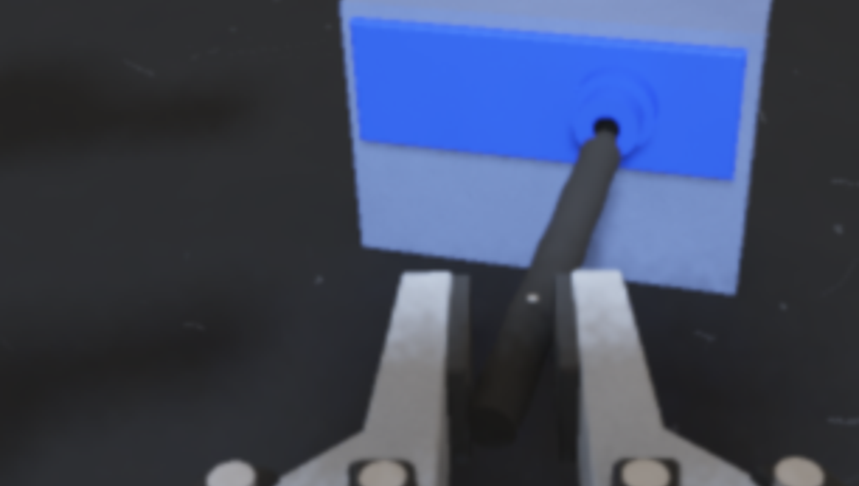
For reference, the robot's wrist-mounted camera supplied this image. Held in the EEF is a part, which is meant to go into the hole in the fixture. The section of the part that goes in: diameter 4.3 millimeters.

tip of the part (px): (605, 141)
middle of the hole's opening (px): (606, 129)
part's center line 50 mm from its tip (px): (536, 312)
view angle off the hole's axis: 28 degrees
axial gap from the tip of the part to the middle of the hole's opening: 10.5 mm
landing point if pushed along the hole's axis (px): (616, 115)

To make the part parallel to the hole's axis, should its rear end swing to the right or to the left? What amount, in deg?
0 degrees

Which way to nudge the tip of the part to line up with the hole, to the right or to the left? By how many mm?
left, 0.7 mm

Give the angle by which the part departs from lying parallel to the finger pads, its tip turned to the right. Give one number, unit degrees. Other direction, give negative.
15

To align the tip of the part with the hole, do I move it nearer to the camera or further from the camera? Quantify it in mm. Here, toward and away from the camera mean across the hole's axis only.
further, 3.3 mm

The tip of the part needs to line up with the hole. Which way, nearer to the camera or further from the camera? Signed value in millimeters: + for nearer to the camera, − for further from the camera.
-3.3

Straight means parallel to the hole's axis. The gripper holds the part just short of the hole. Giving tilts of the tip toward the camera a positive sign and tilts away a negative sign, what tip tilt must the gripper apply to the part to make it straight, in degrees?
-2°

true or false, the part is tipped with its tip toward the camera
true
